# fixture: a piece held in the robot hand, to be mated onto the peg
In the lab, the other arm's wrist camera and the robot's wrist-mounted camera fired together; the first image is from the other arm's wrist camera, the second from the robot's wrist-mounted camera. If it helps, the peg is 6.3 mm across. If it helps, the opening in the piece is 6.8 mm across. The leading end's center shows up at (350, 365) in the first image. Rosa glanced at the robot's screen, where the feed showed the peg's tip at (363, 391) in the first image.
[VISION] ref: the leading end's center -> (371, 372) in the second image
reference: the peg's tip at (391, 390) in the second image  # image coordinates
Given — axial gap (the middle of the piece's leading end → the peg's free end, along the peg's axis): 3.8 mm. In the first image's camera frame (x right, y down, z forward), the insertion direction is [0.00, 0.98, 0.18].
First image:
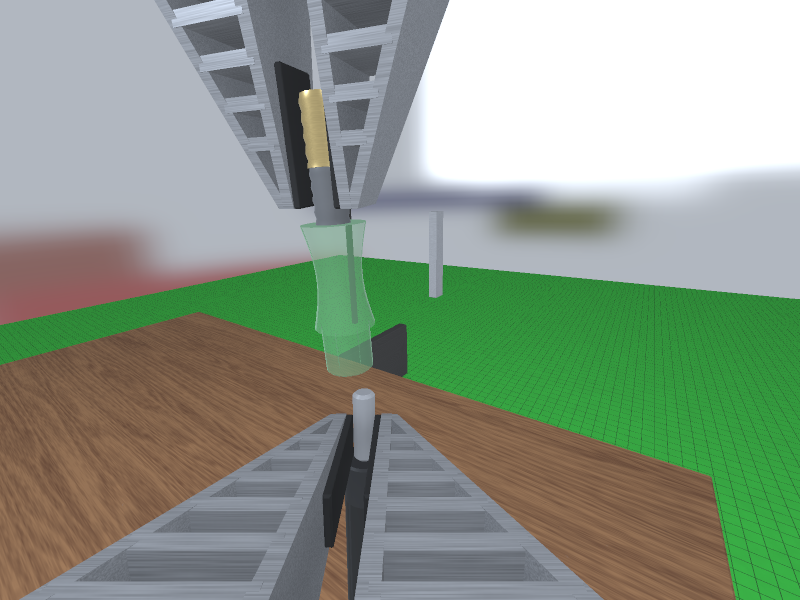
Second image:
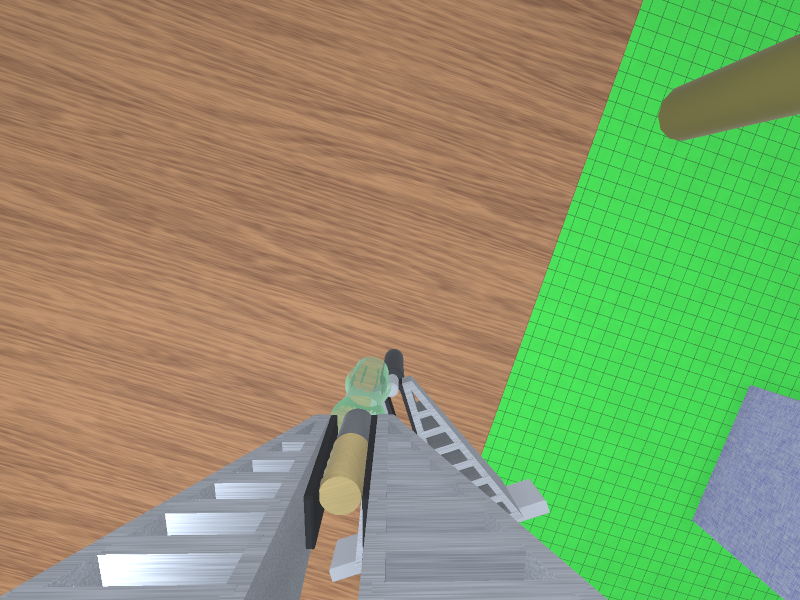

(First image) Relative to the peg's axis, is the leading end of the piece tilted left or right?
Right
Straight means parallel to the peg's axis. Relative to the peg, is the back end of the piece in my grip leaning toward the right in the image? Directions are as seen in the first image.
No
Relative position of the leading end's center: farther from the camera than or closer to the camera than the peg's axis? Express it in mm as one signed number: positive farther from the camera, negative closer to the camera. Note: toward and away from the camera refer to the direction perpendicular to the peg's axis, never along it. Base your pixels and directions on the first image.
11.4
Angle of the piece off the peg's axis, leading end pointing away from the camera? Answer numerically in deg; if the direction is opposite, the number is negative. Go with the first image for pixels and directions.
8
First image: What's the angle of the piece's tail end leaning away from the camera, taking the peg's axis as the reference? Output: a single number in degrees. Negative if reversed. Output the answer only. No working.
-8
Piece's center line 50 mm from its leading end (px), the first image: (330, 198)
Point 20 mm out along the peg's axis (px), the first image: (362, 323)
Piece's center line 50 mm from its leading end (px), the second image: (355, 434)
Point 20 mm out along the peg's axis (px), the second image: (390, 403)
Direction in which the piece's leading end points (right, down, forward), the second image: [0.01, -0.15, 0.99]
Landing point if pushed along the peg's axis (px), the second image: (372, 370)
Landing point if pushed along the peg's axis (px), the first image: (350, 376)
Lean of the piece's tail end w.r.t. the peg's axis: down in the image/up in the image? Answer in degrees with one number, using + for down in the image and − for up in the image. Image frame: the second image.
9
